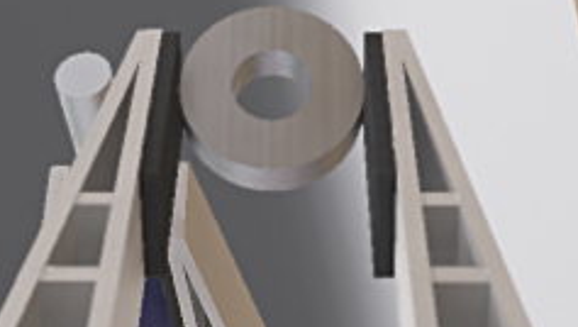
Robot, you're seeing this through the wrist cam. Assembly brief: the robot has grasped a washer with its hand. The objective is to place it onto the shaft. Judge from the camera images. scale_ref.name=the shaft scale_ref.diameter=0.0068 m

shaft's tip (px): (82, 75)
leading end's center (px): (272, 108)
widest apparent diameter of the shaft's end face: 57 px
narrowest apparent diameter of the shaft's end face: 43 px
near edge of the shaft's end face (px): (86, 96)
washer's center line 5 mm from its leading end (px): (271, 85)
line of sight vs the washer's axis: 29°
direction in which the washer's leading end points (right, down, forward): [0.03, 0.62, 0.79]
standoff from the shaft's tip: 9.9 mm
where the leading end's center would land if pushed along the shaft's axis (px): (280, 162)
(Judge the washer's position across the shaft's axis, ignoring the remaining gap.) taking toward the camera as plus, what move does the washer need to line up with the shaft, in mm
-18.6 mm
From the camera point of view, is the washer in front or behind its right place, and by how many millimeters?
In front, 18.6 mm
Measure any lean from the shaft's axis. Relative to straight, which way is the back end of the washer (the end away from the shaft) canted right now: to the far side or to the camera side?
Camera side
